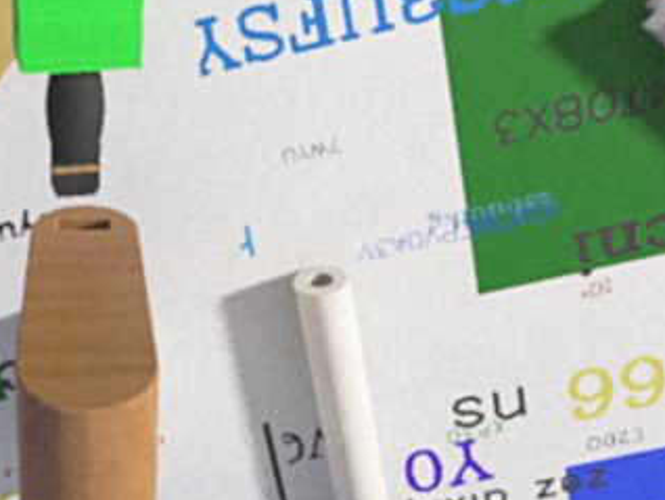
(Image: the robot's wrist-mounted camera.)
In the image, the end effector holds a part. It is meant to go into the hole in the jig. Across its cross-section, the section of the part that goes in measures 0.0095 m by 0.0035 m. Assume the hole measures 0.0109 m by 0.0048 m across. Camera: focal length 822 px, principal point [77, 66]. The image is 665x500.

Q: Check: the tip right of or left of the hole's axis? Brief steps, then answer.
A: Tip at [75, 193], hole at [82, 223]
Gap along the axis ≈ 8.8 mm
Pushed straight in, it lands at [75, 233]
Its miss has a component of 7.3 px left
Scale that way ≈ 4.89 px/mm
Offset = 7.3 / 4.89 = 1.5 mm
Answer: left
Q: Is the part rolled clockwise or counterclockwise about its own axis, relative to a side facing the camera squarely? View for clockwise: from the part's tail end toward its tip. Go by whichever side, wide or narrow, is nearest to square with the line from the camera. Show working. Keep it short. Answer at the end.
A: Across its tip, its midline runs from [56, 195] to [94, 192]
Square to the camera, that would run from [56, 193] to [94, 193]
So it's rolled about 9° counterclockwise
Answer: counterclockwise
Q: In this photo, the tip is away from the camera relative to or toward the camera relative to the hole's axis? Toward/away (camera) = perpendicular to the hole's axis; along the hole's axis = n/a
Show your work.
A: Tip at [75, 193], hole at [82, 223]
Gap along the axis ≈ 8.8 mm
Pushed straight in, it lands at [75, 233]
Its miss has a component of 10.1 px toward the camera
Scale that way ≈ 2.28 px/mm
Offset = 10.1 / 2.28 = 4.4 mm
Answer: toward
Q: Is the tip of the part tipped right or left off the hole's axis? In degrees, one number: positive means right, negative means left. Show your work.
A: Tip at [75, 193]
30 mm back along its center line: [75, 49]
If it were straight, that would be at [73, 47]
The difference has a component of 1.4 px right
At about 5.31 px/mm, that's 1.4 / 5.31 = 0.3 mm
Its tail end leans asin(0.3 / 30) = 1° that way, so its tip points left
Answer: -1
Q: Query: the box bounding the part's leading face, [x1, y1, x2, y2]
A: [55, 189, 95, 198]
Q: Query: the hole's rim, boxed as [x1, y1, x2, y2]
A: [56, 218, 109, 229]
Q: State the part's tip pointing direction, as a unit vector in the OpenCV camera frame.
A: [0.00, 0.95, 0.31]
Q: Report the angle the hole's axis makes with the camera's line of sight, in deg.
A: 63°
